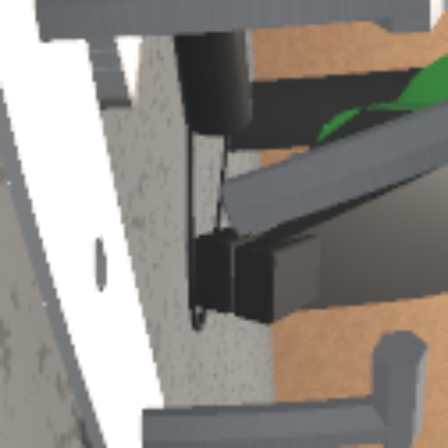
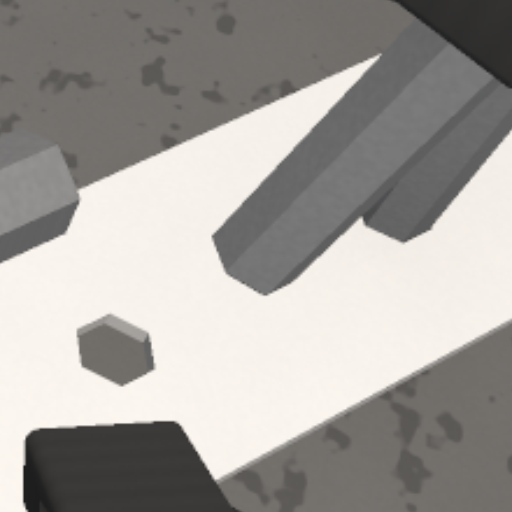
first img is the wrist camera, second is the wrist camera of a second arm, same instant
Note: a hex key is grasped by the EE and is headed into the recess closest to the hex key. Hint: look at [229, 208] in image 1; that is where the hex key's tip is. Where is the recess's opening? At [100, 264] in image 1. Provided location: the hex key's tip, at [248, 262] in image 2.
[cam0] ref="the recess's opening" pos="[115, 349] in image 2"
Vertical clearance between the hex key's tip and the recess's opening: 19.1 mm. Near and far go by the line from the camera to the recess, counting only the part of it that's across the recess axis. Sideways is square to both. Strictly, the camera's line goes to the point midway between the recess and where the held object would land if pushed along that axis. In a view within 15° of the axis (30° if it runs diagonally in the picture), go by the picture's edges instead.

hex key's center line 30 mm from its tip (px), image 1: [429, 137]
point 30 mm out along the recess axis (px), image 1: [310, 255]
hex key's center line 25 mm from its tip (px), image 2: [430, 79]
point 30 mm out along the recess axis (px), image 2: [210, 181]
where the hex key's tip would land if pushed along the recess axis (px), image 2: [183, 361]
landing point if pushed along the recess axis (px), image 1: [97, 213]
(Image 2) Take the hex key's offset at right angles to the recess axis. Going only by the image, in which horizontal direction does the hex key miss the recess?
Rightward
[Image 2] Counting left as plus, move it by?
6.8 mm
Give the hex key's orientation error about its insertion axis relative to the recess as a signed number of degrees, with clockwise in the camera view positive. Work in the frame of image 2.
-5°
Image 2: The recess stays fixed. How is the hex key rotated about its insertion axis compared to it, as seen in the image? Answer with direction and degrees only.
counterclockwise 5 degrees
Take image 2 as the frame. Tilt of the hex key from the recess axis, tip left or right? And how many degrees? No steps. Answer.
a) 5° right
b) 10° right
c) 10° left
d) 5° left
c
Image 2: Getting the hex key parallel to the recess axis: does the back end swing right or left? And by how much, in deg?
left, 10°
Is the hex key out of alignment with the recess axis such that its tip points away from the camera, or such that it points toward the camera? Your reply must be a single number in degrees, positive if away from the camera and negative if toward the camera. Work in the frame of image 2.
-14
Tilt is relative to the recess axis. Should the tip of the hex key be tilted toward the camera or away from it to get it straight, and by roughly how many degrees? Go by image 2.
Away from the camera, 14°
